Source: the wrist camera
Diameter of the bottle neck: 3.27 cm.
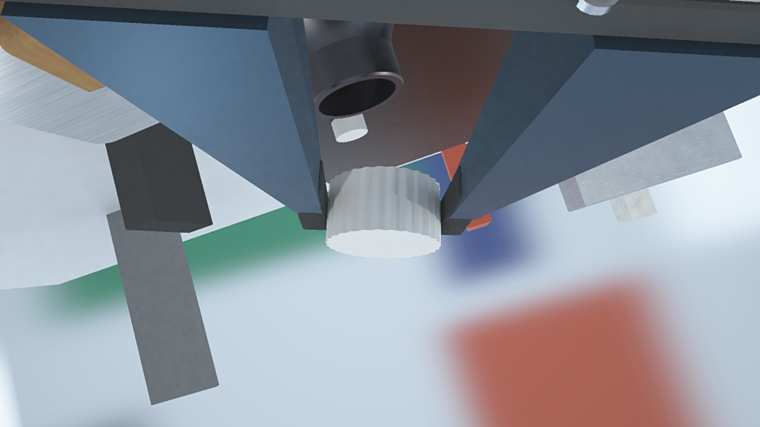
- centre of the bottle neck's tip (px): [357, 98]
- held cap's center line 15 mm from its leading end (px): [383, 231]
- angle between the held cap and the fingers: 90 degrees
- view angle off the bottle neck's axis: 69 degrees
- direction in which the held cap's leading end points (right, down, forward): [0.03, -0.95, 0.31]
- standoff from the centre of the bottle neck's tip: 30.8 mm
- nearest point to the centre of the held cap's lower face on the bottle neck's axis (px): [384, 185]
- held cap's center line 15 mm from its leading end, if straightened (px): [397, 230]
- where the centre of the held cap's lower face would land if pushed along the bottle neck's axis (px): [358, 104]
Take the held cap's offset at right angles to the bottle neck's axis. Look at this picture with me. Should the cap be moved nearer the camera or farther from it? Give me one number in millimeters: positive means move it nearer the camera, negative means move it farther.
+5.7 mm
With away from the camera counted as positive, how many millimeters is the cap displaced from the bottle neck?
5.7 mm
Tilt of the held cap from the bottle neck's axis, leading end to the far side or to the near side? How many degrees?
far side, 13 degrees
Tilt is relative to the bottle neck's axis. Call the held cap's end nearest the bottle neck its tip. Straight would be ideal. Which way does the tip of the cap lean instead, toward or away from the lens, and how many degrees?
Away from the lens, 13°
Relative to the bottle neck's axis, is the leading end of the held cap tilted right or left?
right
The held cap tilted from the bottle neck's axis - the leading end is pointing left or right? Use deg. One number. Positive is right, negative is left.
+18
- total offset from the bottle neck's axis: 5.7 mm
